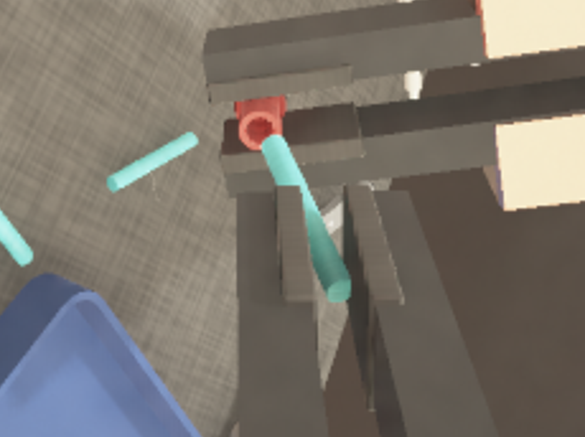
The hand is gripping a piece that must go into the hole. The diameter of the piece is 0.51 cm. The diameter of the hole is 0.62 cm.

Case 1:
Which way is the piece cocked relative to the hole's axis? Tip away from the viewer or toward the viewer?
toward
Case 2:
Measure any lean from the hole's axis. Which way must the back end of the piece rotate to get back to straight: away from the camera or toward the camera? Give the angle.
Toward the camera, 13.7°
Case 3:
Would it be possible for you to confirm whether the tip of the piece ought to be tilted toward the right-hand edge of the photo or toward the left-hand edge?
It ought to be tilted toward the right-hand edge.
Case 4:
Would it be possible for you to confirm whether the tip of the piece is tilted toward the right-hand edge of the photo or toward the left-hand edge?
It is tilted toward the left-hand edge.
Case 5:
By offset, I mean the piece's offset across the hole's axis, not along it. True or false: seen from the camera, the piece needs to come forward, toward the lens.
False
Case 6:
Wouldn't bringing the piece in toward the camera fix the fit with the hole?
No
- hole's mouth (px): (260, 130)
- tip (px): (272, 145)
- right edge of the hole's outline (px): (274, 130)
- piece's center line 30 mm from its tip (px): (323, 253)
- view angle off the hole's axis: 25.5 degrees
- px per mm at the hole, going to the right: 4.6
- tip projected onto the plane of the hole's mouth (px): (272, 121)
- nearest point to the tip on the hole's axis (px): (260, 155)
